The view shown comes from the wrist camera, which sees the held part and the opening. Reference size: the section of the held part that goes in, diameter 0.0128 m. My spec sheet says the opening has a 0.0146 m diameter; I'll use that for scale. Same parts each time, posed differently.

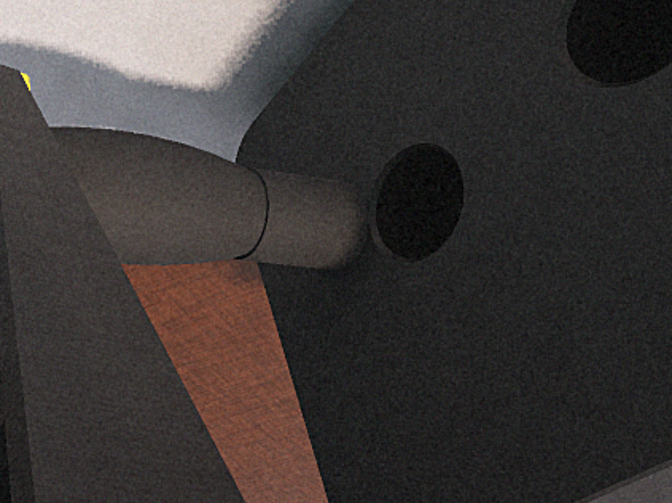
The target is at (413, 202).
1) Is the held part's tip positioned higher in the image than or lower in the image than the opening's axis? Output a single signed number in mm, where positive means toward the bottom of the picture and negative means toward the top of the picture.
5
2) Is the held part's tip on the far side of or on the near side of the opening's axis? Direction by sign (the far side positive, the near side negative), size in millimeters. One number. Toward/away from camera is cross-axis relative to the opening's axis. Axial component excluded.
11
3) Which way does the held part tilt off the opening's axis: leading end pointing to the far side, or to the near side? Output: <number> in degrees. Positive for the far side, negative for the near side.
-3

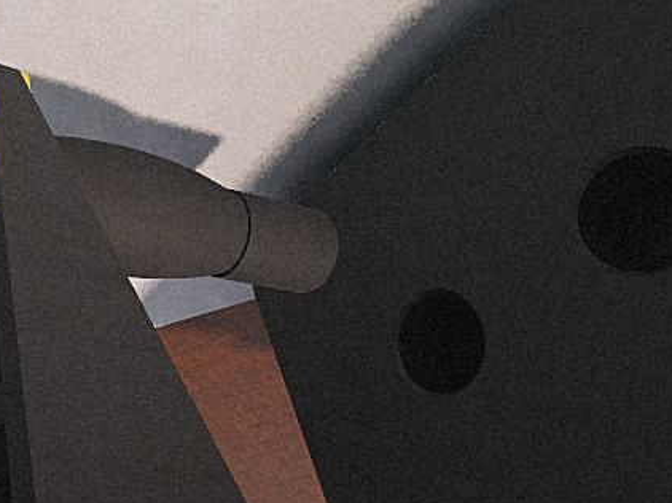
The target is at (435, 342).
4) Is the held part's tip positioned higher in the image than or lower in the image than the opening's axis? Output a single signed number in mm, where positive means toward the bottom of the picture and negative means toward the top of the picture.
-10
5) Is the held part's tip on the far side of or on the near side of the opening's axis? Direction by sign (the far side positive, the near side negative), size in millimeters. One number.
11
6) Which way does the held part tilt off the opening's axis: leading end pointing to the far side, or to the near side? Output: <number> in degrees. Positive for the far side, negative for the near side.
-1

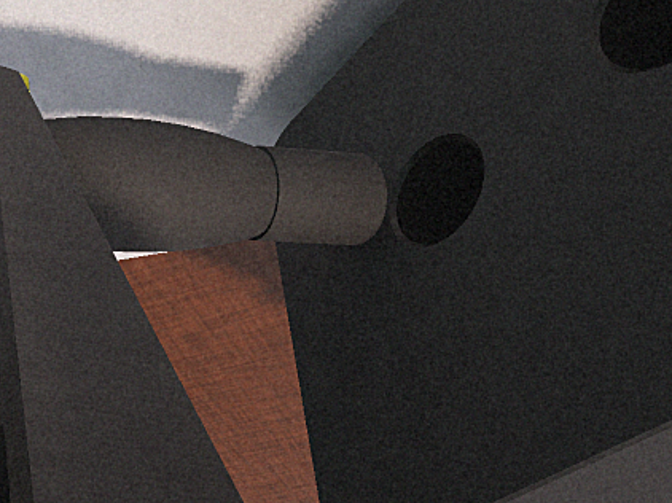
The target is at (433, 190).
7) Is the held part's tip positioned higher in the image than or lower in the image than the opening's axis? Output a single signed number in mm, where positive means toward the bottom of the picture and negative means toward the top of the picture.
5
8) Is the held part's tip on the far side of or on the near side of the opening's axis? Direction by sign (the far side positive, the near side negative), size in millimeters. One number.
7
